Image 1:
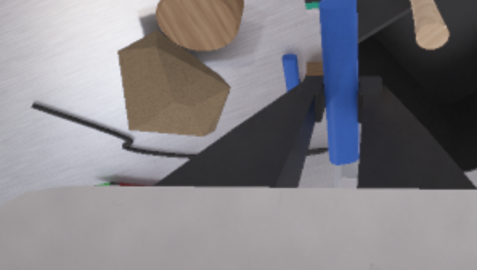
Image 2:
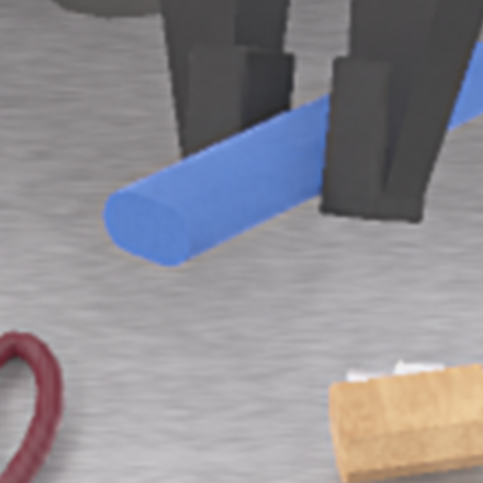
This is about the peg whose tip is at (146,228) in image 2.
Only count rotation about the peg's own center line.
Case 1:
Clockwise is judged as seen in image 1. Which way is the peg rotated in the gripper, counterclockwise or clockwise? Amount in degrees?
Counterclockwise, 13°
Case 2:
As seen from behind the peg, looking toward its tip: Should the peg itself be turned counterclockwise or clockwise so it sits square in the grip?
Clockwise
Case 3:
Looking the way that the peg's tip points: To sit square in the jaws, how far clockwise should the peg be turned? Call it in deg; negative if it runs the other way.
13
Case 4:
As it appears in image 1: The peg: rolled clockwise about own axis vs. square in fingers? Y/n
No
